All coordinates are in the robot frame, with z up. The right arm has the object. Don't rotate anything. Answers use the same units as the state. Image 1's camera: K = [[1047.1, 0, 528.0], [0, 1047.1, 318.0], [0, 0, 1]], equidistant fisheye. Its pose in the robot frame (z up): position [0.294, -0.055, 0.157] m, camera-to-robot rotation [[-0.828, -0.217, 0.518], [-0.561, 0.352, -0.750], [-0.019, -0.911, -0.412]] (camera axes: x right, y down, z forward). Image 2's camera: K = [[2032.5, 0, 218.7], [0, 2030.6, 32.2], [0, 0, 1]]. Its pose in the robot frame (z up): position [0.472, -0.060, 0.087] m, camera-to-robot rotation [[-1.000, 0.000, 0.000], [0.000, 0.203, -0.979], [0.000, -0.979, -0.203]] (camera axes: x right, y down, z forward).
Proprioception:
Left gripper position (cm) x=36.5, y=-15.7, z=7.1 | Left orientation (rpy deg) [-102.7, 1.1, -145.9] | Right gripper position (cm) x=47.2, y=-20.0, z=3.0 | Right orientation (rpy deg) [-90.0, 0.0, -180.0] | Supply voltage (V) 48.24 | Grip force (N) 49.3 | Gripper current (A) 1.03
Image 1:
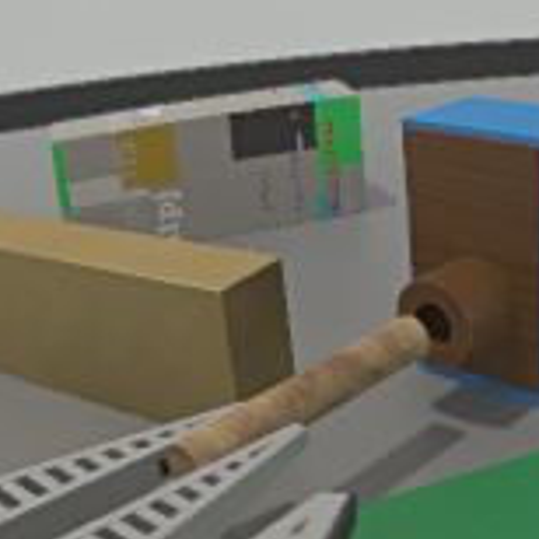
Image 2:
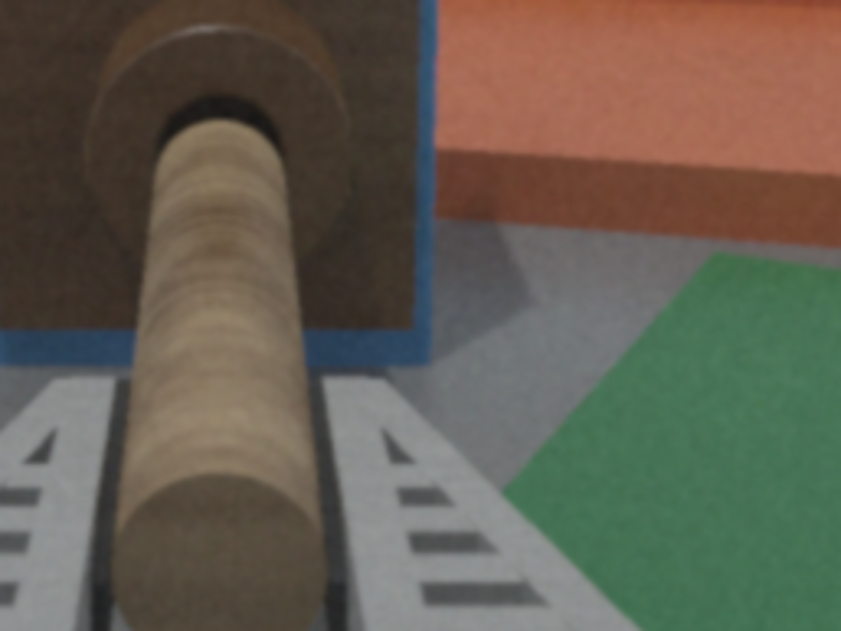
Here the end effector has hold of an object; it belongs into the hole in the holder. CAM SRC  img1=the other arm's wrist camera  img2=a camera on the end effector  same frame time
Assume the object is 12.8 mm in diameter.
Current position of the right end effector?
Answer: x=47.2, y=-20.0, z=3.0
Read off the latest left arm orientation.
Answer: [-102.7, 1.1, -145.9]
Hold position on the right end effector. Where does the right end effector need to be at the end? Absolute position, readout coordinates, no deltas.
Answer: x=47.2, y=-20.0, z=3.0
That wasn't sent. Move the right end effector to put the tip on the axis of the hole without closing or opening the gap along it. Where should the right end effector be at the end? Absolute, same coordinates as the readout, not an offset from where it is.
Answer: x=47.2, y=-20.0, z=3.0
